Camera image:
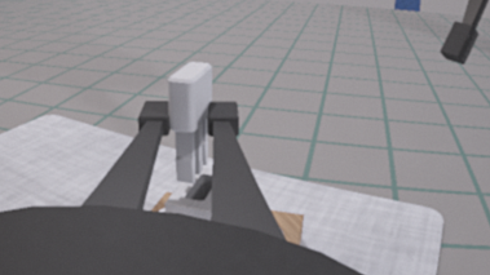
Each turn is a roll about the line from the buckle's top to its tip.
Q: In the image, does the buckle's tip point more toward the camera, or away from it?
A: away

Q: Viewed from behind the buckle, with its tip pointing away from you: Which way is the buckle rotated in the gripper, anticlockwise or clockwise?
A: clockwise
